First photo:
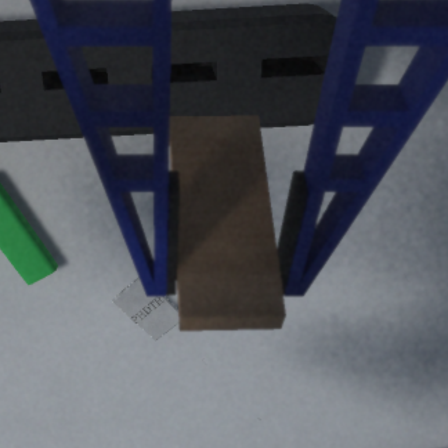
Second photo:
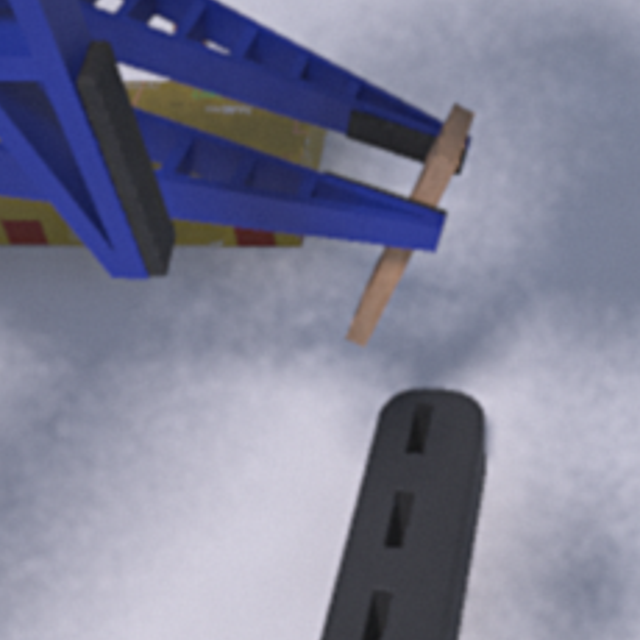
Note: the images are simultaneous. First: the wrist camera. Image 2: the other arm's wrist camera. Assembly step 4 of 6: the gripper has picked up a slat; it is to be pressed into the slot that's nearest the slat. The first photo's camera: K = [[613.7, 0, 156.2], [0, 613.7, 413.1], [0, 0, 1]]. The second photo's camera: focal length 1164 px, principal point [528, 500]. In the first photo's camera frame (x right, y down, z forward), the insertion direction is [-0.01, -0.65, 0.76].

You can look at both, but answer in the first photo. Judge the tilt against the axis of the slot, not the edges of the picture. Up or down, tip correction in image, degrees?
Down 26°

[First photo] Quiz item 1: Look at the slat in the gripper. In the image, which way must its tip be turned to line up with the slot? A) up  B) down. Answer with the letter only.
B

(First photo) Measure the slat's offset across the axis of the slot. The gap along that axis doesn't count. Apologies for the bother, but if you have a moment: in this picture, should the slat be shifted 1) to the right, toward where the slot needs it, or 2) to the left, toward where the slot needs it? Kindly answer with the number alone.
2

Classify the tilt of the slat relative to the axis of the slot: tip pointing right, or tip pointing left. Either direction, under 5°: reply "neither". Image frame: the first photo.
neither

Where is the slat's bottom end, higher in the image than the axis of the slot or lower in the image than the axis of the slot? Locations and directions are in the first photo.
Higher

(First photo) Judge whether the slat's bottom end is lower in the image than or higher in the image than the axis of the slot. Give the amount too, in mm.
Higher, 3.1 mm
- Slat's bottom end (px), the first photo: [213, 124]
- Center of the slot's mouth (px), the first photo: [184, 73]
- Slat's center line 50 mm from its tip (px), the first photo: [231, 323]
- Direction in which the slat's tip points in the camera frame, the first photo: [-0.03, -0.91, 0.40]
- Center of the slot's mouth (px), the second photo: [399, 518]
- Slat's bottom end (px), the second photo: [365, 315]
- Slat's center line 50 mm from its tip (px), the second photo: [455, 133]
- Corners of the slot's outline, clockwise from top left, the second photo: [396, 489], [415, 490], [402, 547], [383, 546]
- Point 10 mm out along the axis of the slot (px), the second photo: [396, 491]
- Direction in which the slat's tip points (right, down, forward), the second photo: [-0.43, 0.56, 0.71]
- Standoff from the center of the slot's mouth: 63.1 mm
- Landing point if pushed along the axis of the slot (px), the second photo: [390, 507]
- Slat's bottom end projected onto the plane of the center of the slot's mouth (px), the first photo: [195, 61]
